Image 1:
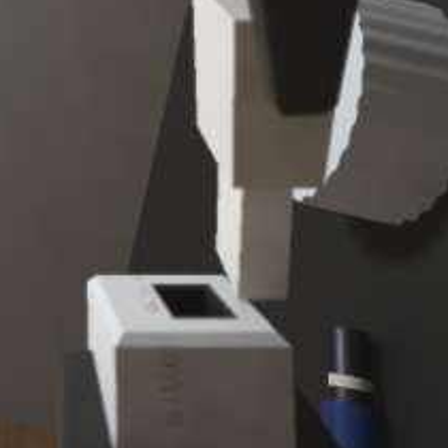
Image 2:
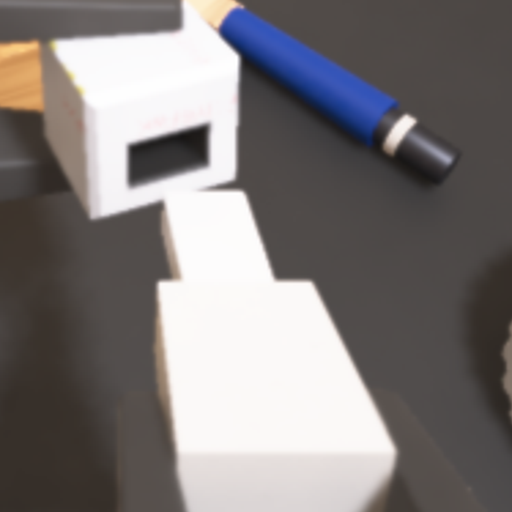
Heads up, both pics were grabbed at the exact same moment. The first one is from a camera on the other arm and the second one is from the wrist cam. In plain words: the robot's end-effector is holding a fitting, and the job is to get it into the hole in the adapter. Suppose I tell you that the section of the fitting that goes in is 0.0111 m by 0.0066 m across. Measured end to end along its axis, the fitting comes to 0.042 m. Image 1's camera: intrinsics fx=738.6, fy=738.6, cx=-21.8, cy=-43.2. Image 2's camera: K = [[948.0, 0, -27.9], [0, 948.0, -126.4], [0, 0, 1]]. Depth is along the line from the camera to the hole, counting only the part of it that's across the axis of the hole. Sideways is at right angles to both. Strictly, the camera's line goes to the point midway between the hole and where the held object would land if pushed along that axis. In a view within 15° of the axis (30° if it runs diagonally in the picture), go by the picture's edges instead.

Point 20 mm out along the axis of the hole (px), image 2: [243, 261]
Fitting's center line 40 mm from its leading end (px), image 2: [276, 479]
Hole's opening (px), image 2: [169, 155]
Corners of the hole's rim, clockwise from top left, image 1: [155, 285], [205, 285], [232, 317], [177, 317]
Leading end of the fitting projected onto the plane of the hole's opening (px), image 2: [195, 200]
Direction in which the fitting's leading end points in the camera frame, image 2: [0.03, -0.38, 0.92]
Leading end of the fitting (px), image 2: [201, 209]
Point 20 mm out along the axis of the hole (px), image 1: [188, 152]
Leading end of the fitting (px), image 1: [249, 275]
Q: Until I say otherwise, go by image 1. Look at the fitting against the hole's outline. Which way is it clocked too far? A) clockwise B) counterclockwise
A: A
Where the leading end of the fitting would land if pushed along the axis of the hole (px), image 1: [250, 289]
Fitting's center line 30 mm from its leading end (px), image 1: [258, 79]
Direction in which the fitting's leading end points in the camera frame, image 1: [0.04, 0.98, 0.21]
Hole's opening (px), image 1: [191, 300]
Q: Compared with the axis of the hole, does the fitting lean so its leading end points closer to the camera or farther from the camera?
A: Farther
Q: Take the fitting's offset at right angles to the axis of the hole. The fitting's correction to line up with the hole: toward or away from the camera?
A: Toward
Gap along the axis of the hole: 1.9 mm
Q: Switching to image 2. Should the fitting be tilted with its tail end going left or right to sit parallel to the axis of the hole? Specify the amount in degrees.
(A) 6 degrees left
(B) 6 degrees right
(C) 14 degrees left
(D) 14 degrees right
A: D
